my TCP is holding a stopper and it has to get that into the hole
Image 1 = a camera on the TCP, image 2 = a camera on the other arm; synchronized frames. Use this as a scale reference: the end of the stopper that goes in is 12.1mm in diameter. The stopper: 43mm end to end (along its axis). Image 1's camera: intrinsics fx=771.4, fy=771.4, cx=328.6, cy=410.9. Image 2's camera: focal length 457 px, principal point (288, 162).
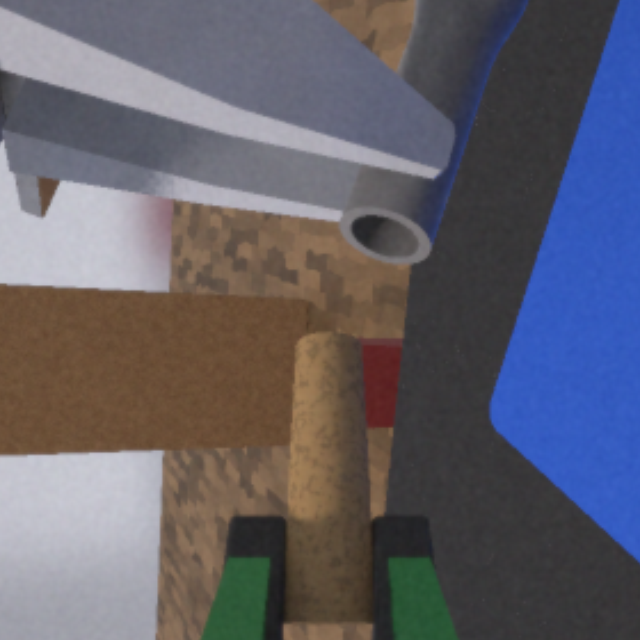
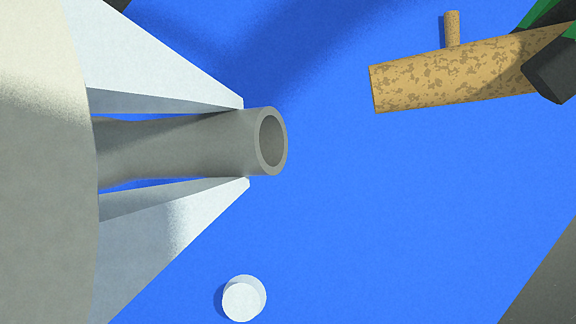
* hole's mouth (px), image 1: (384, 237)
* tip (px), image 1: (329, 345)
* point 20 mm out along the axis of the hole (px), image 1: (350, 332)
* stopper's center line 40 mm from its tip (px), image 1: (329, 604)
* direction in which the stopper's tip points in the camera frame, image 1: [0.00, -0.95, 0.31]
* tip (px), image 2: (371, 90)
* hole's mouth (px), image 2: (272, 140)
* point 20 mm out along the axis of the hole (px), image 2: (348, 135)
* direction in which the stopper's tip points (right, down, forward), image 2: [-0.97, 0.15, 0.16]
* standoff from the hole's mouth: 27.5 mm
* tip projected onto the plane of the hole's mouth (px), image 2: (260, 102)
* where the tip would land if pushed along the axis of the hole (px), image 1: (380, 202)
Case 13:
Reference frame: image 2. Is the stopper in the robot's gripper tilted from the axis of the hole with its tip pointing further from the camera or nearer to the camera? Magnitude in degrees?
nearer, 18.0 deg
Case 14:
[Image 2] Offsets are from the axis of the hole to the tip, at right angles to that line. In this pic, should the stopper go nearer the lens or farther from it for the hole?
Farther
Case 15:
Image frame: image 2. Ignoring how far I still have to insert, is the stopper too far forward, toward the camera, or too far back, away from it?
It's too far forward.
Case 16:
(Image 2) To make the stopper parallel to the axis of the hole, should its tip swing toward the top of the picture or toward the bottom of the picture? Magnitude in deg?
up, 4.4 deg
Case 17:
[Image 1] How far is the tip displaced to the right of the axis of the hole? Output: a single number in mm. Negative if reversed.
-2.7
